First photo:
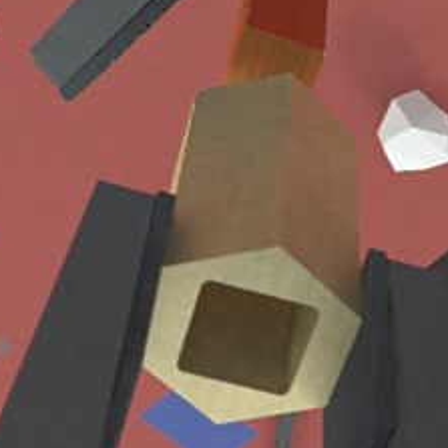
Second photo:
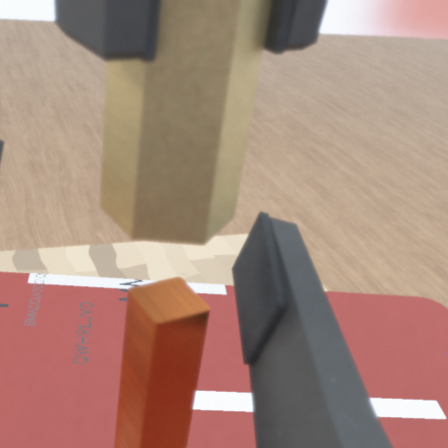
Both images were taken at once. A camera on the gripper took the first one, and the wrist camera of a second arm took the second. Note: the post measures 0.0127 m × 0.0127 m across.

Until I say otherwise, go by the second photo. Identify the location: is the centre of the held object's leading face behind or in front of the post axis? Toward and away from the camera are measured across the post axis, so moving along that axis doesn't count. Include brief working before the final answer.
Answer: The second photo: leading end at (167, 213), post at (168, 298)
The first photo: leading end at (264, 153), post at (271, 76)
Let g be the gap along the axis, d the offset away from the second photo's camera, and s the offset to the right in the second photo
s ≈ -2.3 mm
In the second photo it looks 15.9 mm out along the axis: 0.82 g + 0.57 d + 0.01 s = 15.9
In the first photo it looks 0.4 mm across the axis (right is positive): -0.69 d - 0.72 s = 0.4
Solving: g = 18.2 mm, d = 1.8 mm
So: Behind
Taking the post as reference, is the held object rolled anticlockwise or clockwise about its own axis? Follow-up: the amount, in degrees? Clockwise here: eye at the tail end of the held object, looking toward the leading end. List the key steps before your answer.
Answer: Across its leading end, its midline runs from (114, 223) to (215, 203)
Matched to the post, that would run from (114, 222) to (216, 204)
So it's rolled about 2° anticlockwise
So: 2° anticlockwise
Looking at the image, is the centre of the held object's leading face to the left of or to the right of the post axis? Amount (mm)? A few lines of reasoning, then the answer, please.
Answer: Leading end at (167, 213), post at (168, 298)
Gap along the axis ≈ 18.2 mm
Pushed straight on, it lands at (158, 292)
Its miss has a component of 11.3 px to the left
Scale that way ≈ 4.95 px/mm
Offset = 11.3 / 4.95 = 2.3 mm
So: 2.3 mm left
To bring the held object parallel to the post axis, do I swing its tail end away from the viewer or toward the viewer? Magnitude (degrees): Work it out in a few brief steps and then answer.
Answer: If it were straight, the held object would be seen about 63° from end-on
It's seen about 62° from end-on
Its tail end leans 63 - 62 = 1° toward the viewer, so its leading end points away from the viewer
So: 1° away
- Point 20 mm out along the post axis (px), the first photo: (263, 140)
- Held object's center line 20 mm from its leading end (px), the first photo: (257, 230)
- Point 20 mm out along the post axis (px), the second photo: (180, 210)
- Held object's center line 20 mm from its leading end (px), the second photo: (178, 112)
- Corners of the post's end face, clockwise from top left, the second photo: (126, 287), (180, 276), (212, 309), (155, 324)
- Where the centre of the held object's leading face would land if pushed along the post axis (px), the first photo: (272, 94)
